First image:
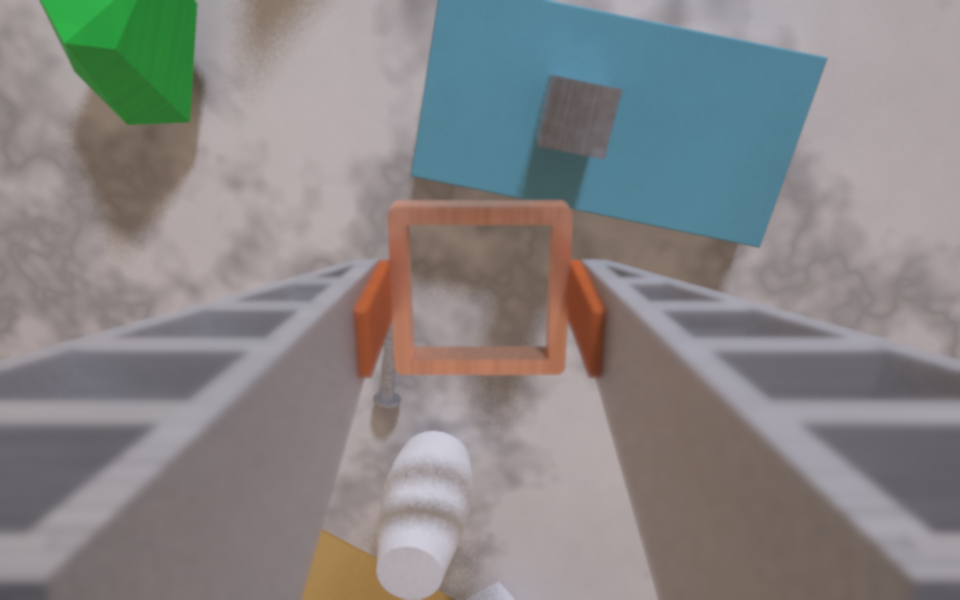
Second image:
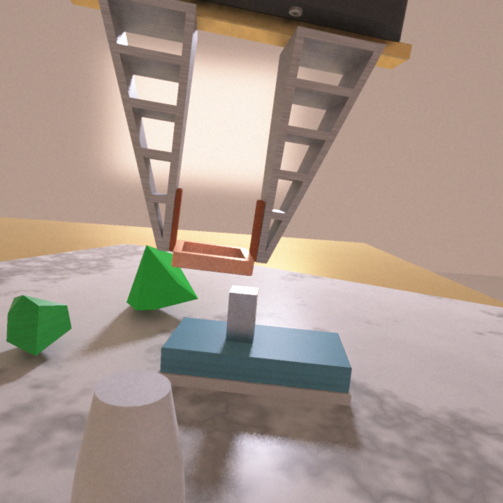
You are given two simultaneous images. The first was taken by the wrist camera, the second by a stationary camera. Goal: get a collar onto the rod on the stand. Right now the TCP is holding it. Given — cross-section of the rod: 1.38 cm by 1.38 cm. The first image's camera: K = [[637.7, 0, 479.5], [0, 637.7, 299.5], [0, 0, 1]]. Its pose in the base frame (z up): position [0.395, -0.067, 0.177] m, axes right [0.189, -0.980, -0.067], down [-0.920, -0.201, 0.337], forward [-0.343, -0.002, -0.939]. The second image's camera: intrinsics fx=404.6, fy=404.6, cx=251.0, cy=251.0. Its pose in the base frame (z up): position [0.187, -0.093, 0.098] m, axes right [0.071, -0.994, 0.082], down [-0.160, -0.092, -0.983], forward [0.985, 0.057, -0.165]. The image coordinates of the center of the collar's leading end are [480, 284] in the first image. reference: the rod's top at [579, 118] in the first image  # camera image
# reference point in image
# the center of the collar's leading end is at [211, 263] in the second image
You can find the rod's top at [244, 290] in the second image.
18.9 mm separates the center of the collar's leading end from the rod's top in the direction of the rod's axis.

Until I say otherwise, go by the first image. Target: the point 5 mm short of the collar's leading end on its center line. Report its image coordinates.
[480, 292]

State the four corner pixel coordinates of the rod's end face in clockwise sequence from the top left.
[553, 75], [622, 89], [604, 159], [537, 145]

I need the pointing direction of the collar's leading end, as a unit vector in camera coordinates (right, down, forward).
[0.00, -0.34, 0.94]

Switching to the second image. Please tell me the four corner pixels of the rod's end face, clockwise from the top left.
[232, 285], [258, 287], [256, 294], [229, 292]

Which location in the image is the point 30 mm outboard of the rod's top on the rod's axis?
[249, 232]

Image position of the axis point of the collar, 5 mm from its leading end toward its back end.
[213, 252]

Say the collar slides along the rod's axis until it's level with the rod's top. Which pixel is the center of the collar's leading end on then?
[208, 305]

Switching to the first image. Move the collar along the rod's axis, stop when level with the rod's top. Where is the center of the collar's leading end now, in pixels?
[485, 257]

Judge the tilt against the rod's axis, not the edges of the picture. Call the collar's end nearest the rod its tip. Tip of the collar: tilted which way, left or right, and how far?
3.9° to the left

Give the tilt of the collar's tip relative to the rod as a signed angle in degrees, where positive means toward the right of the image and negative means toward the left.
-3.9°

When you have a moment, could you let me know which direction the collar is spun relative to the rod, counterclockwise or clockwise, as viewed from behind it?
Counterclockwise

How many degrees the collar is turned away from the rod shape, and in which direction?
10.9° counterclockwise

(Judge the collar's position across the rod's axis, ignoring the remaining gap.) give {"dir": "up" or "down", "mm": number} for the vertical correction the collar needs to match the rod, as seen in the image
{"dir": "up", "mm": 29.1}

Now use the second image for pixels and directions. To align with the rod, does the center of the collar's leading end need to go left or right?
right

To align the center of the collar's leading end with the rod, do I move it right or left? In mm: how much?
16.2 mm right

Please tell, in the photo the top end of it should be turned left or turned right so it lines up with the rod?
left

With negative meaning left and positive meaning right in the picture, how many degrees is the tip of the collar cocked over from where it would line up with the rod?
-3.8°
